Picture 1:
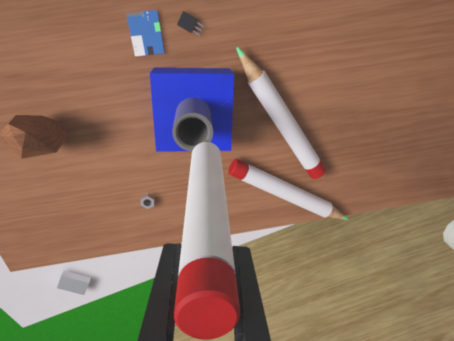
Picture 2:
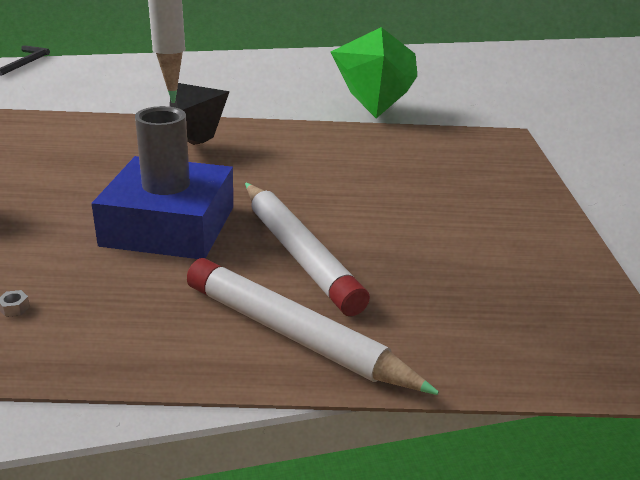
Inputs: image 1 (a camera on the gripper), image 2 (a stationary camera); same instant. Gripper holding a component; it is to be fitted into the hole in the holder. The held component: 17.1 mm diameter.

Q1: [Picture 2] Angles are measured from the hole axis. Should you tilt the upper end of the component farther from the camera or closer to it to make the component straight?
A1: closer
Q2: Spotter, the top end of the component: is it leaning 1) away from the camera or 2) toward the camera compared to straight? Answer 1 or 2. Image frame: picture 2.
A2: 1
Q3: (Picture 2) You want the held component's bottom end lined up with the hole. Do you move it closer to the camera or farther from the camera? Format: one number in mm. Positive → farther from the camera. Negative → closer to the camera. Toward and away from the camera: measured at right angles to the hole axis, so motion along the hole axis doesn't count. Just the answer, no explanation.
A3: +5.3
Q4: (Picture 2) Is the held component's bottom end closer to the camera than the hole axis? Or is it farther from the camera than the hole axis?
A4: Closer
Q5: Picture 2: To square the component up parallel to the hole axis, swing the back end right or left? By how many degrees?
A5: Right, 1°
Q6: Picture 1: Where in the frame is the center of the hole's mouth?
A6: (192, 132)
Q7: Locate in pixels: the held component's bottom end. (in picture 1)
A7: (206, 140)
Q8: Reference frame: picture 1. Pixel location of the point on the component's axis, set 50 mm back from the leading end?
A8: (206, 169)
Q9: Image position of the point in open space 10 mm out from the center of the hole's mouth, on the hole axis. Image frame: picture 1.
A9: (192, 137)
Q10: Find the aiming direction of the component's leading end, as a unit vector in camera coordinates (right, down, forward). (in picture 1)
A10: [-0.06, -0.40, 0.91]
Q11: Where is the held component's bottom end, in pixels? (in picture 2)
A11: (173, 102)
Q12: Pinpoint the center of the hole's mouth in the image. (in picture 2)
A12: (160, 115)
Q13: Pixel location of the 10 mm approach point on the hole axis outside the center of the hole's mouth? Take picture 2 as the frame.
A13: (159, 98)
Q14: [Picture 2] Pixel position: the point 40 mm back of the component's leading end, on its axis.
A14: (167, 28)
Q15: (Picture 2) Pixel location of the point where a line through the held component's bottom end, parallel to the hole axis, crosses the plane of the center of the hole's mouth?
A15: (174, 118)
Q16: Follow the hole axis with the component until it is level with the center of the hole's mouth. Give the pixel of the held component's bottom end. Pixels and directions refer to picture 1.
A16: (205, 135)
